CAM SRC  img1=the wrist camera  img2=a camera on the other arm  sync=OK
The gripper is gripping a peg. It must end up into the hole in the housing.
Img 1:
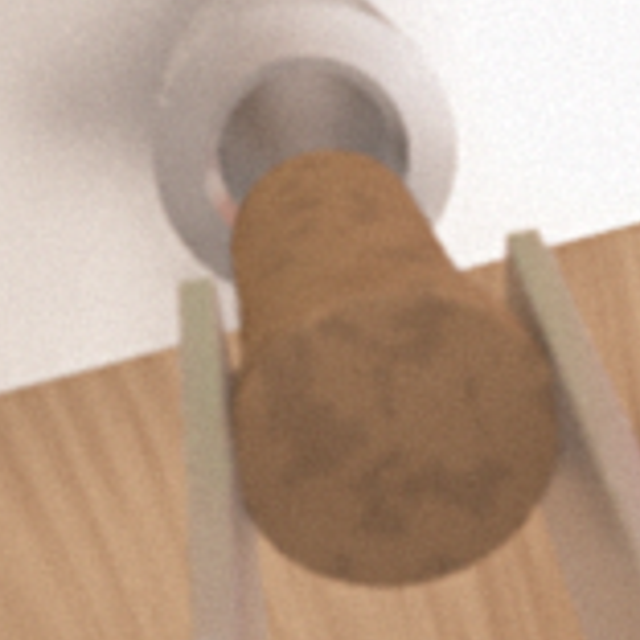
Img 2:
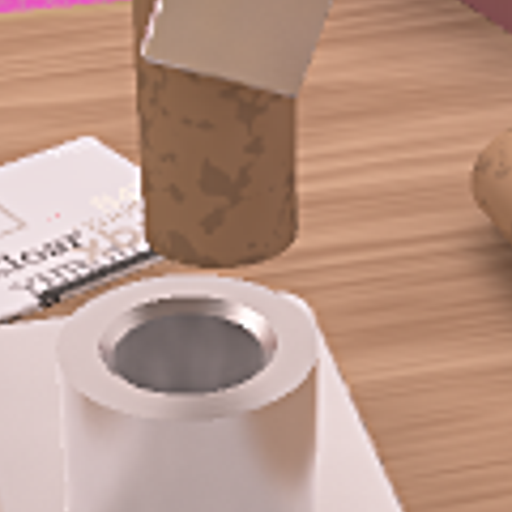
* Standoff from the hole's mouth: 17.8 mm
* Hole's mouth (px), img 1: [307, 159]
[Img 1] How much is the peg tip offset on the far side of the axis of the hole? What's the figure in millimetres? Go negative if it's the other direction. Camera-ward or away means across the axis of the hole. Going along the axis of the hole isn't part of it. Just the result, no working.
4.8
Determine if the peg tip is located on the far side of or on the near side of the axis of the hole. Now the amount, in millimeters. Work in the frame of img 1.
4.8 mm to the far side
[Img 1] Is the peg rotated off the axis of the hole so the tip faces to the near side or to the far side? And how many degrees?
0°
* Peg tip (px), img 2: [220, 229]
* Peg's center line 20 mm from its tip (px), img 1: [352, 312]
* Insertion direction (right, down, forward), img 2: [-0.01, 0.85, 0.52]
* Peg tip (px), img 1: [328, 245]
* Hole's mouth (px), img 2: [187, 343]
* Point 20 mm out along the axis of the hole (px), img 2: [184, 218]
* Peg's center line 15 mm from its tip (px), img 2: [218, 129]
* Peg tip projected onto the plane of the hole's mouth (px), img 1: [315, 198]
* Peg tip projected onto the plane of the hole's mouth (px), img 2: [222, 340]
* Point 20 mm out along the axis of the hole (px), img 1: [321, 208]
